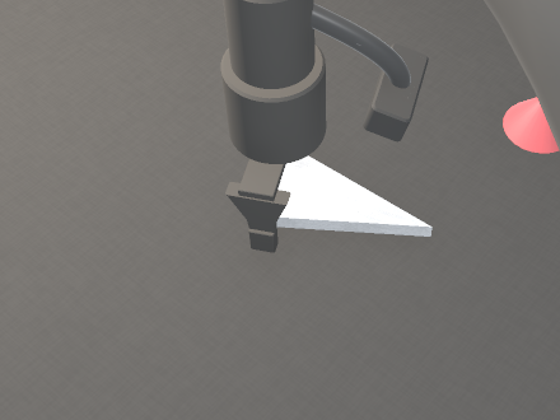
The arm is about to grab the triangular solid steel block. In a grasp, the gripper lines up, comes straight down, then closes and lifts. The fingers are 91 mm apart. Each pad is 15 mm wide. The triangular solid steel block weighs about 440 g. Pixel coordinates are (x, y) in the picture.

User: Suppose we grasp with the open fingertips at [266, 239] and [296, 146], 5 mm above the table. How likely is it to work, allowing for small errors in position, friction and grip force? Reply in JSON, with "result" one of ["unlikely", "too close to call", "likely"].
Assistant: {"result": "too close to call"}
